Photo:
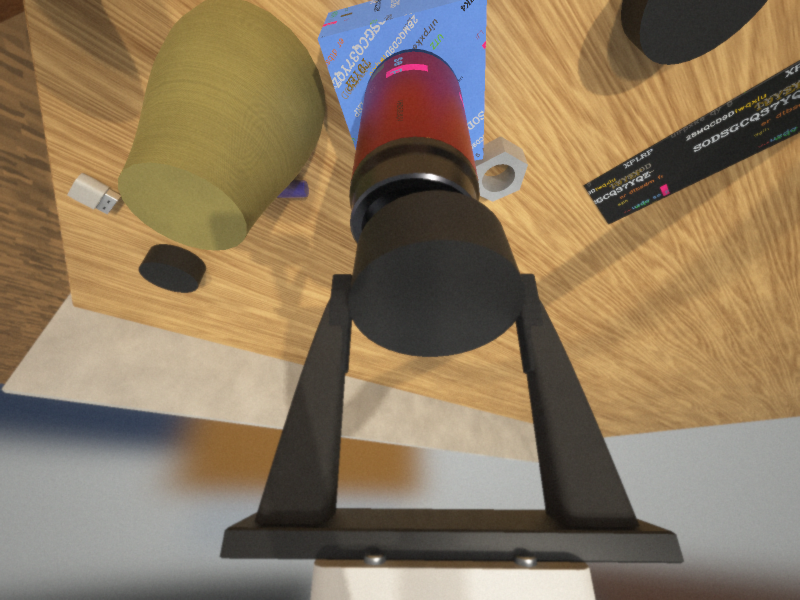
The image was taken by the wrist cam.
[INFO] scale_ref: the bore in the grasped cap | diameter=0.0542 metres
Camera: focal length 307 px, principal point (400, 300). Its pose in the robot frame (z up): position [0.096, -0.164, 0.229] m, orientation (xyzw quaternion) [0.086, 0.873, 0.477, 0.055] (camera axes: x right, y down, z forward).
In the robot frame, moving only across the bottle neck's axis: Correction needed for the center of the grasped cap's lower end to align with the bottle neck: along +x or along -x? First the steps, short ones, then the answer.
Move right ≈ -6.1 mm, along [-0.99, 0.12, 0.00]
Move to the far side ≈ -2.4 mm, along [0.12, 0.99, 0.00]
x: -6.1 × -0.99 + -2.4 × 0.12 = 5.8 mm
Final answer: +x

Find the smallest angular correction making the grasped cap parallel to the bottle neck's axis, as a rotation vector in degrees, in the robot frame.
[-10, 2, 0]

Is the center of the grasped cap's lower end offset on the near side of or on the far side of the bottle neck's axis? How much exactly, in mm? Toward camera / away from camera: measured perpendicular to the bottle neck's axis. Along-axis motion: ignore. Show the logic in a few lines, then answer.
Leading end at (430, 259), bottle neck at (414, 231)
Gap along the axis ≈ 12.8 mm
Pushed straight on, it lands at (429, 235)
Its miss has a component of 4.2 px to the far side
Scale that way ≈ 1.76 px/mm
Offset = 4.2 / 1.76 = 2.4 mm
Final answer: 2.4 mm to the far side

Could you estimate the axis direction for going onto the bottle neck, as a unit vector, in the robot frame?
[0.00, 0.00, -1.00]

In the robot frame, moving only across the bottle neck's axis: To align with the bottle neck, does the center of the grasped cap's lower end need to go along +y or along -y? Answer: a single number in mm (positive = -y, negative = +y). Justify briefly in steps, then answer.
Move right ≈ -6.1 mm, along [-0.99, 0.12, 0.00]
Move to the far side ≈ -2.4 mm, along [0.12, 0.99, 0.00]
y: -6.1 × 0.12 + -2.4 × 0.99 = -3.1 mm
Final answer: 3.1

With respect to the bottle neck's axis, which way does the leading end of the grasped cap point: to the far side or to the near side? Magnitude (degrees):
10 degrees to the far side

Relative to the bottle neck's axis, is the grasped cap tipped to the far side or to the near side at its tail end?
Near side
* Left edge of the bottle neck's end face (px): (353, 234)
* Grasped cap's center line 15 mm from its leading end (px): (432, 286)
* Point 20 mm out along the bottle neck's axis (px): (414, 270)
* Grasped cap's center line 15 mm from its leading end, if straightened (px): (432, 290)
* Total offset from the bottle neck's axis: 6.5 mm
